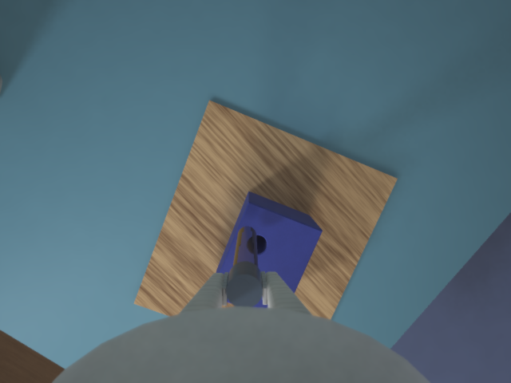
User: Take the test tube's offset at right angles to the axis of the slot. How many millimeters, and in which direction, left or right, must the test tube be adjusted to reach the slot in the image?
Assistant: 7 mm, right
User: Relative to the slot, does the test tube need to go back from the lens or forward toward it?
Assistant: Back from the lens, 11 mm.
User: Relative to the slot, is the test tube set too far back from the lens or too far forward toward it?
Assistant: Too far forward toward the lens, 11 mm.
